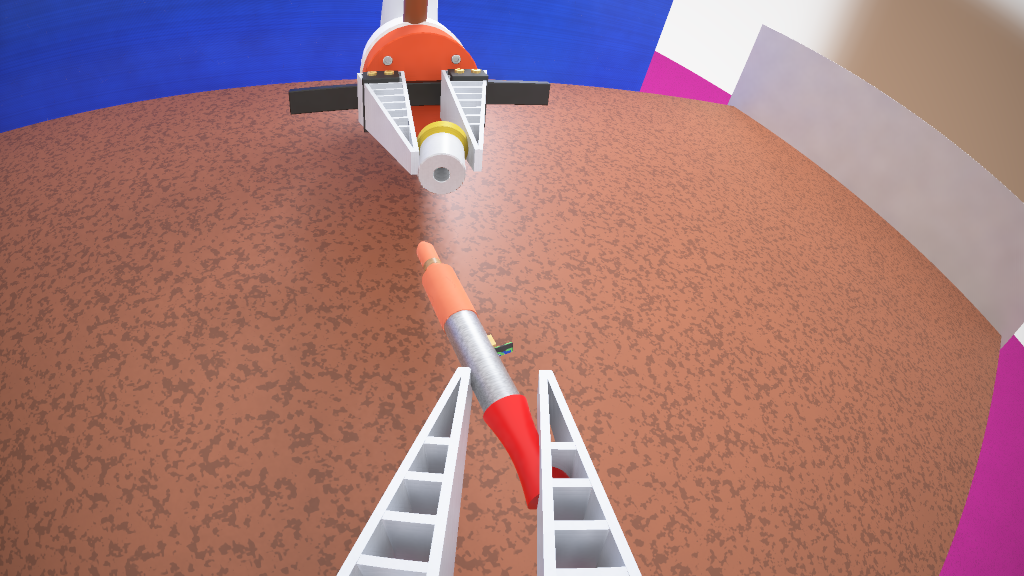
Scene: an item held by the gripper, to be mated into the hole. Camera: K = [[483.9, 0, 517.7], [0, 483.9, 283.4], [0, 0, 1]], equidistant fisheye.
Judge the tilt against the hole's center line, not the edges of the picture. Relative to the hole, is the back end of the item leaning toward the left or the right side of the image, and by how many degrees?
Toward the right side, 17.5 degrees

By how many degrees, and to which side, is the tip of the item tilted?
17.5° to the left

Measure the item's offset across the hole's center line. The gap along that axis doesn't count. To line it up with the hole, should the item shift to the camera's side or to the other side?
the camera's side

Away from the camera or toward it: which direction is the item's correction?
Toward the camera.

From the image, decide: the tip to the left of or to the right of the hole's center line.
left

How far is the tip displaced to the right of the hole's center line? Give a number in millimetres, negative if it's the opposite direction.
-5.1

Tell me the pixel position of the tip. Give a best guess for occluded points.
[422, 244]

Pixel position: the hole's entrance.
[441, 174]

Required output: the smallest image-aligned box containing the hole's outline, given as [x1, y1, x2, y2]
[433, 167, 449, 181]

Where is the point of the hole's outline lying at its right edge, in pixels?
[449, 175]

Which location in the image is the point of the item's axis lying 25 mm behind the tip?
[451, 304]

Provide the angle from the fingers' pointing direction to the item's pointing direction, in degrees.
28.3

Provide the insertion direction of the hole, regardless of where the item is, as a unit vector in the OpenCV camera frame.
[-0.12, -0.68, 0.72]

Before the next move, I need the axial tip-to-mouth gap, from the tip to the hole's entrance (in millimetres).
30.0

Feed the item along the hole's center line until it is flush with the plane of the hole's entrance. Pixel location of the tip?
[425, 188]

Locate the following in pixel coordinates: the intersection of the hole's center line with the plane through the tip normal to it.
[441, 230]
